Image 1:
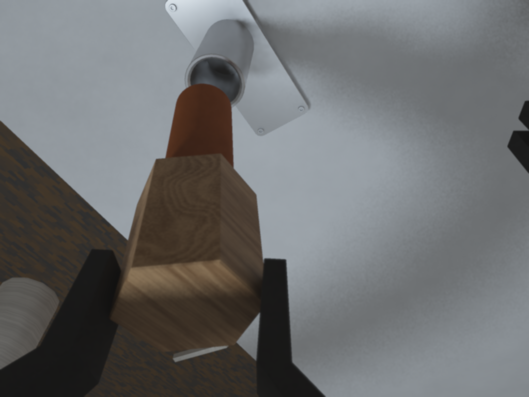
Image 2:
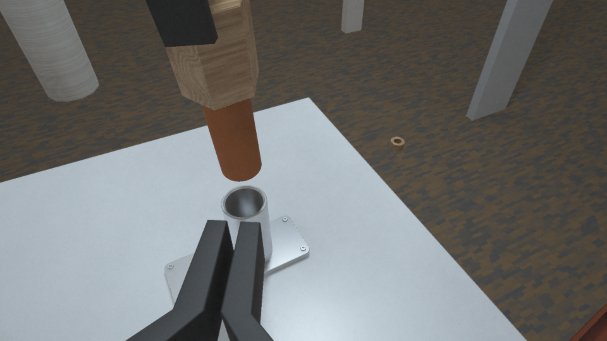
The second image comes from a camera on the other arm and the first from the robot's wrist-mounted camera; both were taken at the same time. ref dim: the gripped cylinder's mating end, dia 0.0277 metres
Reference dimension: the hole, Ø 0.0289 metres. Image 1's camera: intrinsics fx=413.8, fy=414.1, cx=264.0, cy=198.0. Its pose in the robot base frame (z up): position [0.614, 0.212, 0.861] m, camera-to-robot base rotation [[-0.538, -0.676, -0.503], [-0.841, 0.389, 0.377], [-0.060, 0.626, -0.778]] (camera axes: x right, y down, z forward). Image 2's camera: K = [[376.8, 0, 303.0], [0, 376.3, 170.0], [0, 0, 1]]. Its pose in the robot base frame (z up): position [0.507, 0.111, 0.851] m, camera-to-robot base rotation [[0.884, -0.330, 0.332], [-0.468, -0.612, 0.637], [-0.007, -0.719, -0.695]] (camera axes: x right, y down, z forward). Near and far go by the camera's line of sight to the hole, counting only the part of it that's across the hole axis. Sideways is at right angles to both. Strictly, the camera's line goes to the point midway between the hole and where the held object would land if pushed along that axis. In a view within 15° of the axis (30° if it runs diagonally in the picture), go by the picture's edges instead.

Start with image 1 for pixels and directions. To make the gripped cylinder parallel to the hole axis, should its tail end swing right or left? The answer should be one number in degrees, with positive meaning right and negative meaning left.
-7

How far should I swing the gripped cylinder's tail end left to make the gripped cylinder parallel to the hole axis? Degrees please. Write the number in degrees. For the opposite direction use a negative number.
7

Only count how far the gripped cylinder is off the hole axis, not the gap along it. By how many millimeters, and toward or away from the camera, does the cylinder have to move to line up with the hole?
3 mm away from the camera.

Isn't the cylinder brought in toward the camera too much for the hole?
Yes

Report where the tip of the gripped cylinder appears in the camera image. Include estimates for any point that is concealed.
(204, 108)

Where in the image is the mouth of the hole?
(214, 84)

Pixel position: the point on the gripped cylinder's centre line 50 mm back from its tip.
(199, 164)

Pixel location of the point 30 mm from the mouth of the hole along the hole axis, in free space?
(205, 107)

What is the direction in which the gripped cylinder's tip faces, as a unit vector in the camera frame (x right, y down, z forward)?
[-0.08, -0.63, 0.78]

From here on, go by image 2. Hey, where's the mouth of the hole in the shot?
(244, 201)

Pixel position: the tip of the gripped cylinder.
(241, 167)

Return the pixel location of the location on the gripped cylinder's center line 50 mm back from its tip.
(229, 113)

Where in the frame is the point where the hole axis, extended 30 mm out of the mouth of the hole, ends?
(239, 172)

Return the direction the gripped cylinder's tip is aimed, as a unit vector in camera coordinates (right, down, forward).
[0.02, 0.62, 0.79]

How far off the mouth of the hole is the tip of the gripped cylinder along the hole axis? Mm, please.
36 mm

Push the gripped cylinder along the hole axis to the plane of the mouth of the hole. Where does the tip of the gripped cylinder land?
(247, 201)

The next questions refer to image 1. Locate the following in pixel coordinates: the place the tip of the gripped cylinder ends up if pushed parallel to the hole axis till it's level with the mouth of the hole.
(214, 79)

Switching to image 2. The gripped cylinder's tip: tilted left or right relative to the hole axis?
Right

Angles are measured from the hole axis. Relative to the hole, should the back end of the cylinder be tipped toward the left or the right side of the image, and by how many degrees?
Toward the right side, 3 degrees
